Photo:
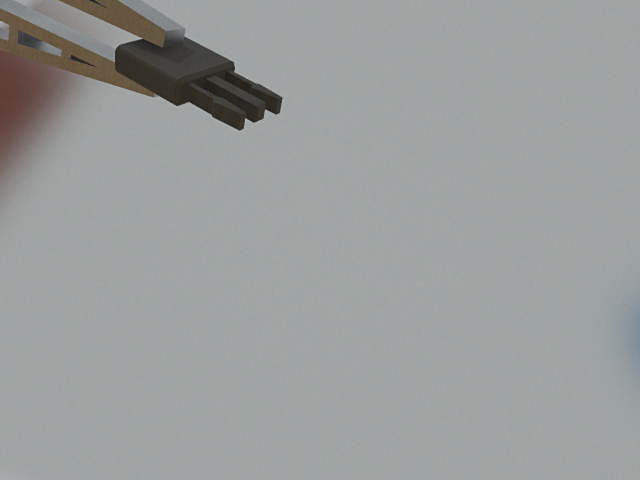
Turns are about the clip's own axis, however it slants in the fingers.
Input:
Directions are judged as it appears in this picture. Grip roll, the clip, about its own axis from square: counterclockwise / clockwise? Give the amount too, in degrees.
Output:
10° counterclockwise
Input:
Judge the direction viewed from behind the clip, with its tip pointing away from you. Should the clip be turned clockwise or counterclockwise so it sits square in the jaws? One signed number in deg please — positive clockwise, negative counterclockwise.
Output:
-10
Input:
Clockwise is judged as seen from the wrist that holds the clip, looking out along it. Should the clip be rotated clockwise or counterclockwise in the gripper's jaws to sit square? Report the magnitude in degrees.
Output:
10° counterclockwise
